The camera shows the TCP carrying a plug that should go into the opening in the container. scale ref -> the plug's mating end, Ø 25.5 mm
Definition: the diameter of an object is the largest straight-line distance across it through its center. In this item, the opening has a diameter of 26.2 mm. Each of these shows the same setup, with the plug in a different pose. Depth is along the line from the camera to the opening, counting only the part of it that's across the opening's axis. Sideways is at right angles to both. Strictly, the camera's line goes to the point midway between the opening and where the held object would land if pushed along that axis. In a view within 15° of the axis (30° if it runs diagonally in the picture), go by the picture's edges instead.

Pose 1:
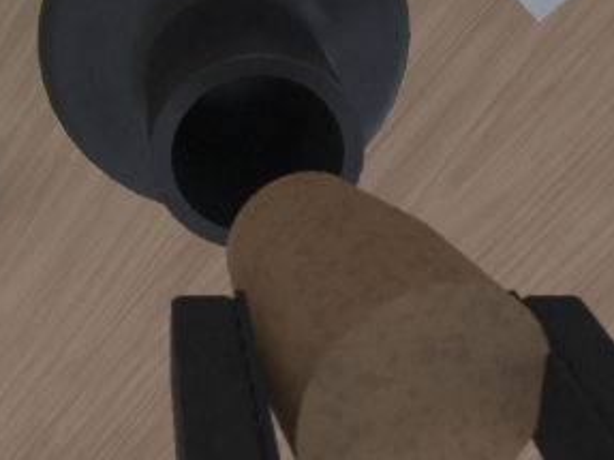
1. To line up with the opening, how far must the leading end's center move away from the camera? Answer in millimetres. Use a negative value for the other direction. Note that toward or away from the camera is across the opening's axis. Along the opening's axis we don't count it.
0.8
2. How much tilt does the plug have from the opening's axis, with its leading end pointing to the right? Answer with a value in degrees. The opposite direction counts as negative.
-13
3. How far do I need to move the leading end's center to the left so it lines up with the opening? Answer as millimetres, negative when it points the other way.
1.8
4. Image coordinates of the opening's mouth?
[257, 156]

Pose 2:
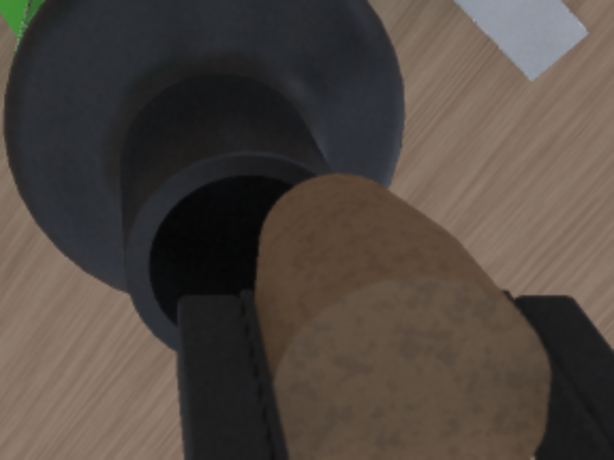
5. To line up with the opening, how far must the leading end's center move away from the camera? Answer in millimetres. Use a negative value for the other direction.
3.7
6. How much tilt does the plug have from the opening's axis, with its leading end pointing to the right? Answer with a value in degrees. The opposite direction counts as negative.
0
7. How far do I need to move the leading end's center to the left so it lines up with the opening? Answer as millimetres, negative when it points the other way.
11.9
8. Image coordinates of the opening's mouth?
[245, 264]

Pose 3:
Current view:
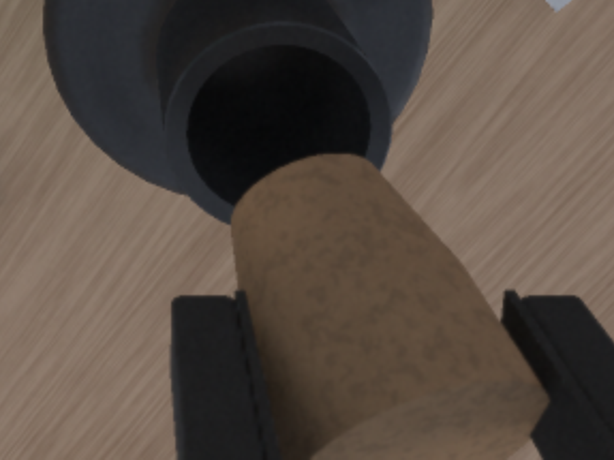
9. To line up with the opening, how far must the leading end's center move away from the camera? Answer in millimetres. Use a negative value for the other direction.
-0.1
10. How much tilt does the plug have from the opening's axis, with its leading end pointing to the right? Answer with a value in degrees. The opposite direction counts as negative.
-4
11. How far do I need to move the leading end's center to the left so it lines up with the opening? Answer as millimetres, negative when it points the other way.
0.0
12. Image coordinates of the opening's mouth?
[278, 131]

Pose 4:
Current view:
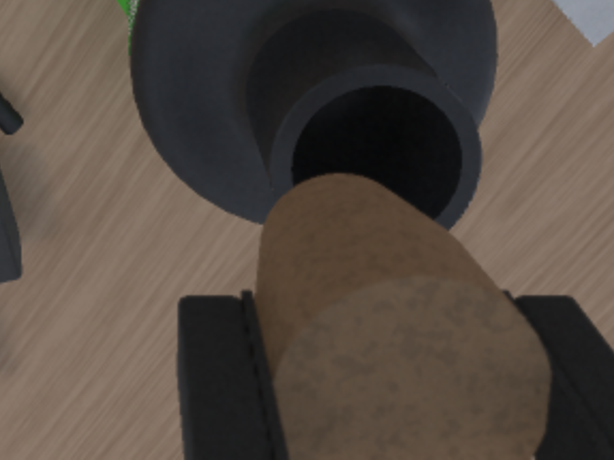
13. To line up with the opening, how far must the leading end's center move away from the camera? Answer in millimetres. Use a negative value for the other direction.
7.6
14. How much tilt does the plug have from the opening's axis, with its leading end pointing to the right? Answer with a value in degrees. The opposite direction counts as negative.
-1
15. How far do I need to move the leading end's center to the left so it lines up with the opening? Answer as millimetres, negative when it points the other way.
-9.9
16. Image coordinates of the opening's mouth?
[376, 166]

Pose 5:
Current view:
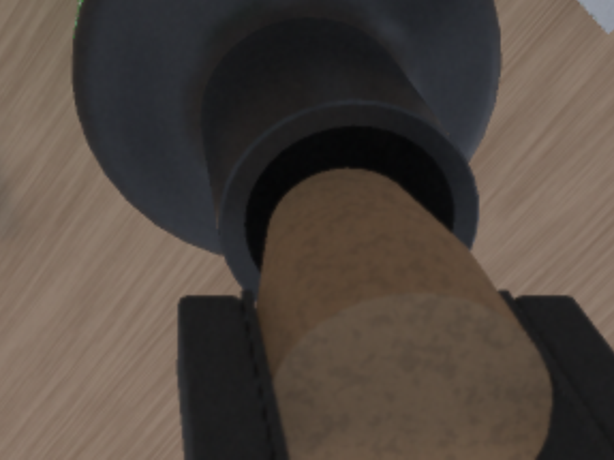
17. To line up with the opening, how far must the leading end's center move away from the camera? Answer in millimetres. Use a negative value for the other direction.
-1.5
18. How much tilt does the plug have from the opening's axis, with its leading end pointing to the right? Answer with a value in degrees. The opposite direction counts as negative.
1
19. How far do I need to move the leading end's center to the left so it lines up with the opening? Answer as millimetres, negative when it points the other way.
-1.3
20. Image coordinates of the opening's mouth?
[349, 221]

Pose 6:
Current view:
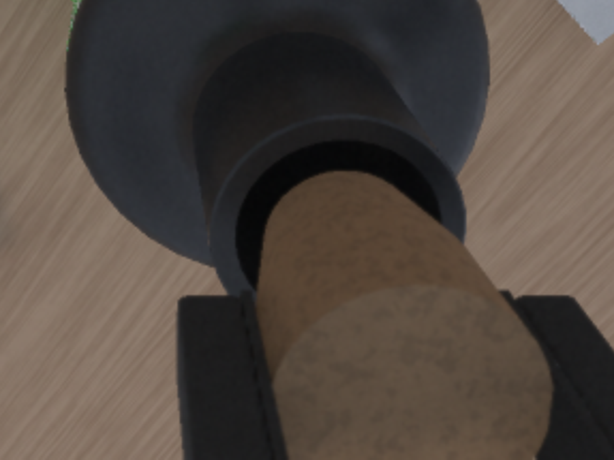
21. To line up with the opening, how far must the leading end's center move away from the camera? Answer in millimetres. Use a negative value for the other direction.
0.0
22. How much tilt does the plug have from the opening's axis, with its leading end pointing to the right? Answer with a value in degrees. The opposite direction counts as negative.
0
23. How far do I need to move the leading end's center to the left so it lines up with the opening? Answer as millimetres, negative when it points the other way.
0.0
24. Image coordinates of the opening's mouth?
[338, 234]

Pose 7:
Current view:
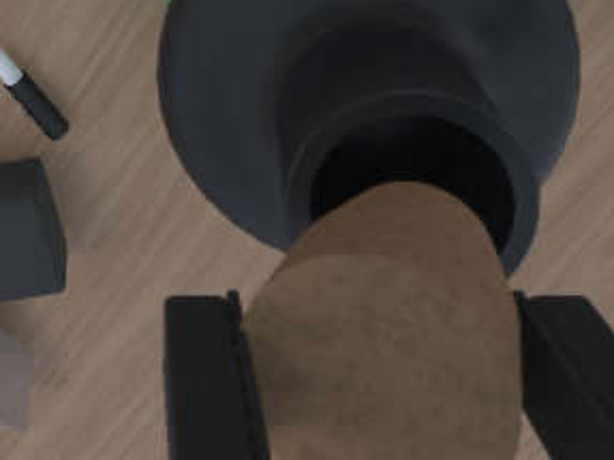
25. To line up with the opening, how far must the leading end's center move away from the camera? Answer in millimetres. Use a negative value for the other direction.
-2.4
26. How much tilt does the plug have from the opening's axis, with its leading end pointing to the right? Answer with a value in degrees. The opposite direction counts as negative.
15
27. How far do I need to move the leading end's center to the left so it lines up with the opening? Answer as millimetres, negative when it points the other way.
-1.6
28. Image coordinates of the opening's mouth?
[410, 208]

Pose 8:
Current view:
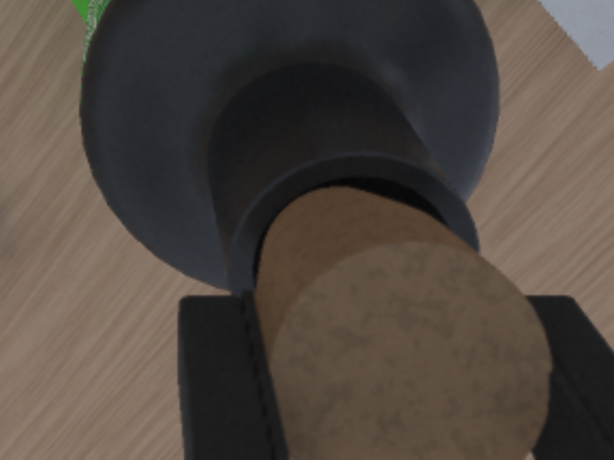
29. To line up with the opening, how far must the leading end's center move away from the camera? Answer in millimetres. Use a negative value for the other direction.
3.1
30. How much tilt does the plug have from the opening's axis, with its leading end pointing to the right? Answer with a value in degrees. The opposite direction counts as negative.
-5
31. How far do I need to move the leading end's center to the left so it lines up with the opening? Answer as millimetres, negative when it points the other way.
-1.7
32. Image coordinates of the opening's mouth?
[354, 268]
